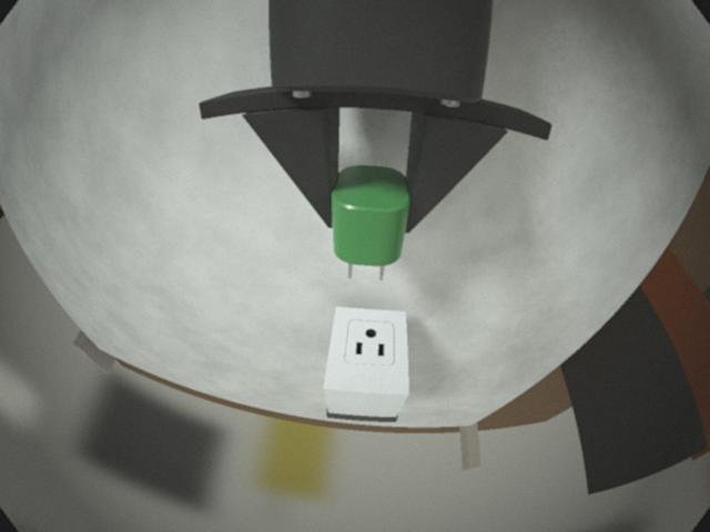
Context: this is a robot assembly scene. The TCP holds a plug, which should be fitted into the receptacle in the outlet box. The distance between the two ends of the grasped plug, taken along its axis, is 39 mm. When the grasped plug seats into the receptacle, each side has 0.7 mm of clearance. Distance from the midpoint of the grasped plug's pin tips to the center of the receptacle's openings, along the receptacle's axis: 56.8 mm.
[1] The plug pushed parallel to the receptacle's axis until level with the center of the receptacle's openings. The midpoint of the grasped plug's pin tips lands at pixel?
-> [361, 337]
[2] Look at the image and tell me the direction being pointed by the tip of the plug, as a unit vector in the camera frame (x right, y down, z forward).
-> [-0.02, 0.74, 0.68]
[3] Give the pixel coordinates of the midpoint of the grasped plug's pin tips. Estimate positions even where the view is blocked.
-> [366, 266]
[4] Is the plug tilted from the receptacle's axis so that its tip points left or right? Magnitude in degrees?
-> 0°
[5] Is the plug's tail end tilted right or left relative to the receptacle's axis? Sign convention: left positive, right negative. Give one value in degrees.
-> 0
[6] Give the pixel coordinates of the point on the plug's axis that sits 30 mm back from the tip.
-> [370, 205]
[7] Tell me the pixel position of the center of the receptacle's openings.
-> [370, 341]
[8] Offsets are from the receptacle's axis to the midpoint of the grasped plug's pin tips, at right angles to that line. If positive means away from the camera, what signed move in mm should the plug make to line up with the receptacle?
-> -2.2 mm
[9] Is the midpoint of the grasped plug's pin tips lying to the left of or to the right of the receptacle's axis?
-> left
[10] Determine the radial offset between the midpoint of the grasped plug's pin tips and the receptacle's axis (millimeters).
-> 6.1 mm
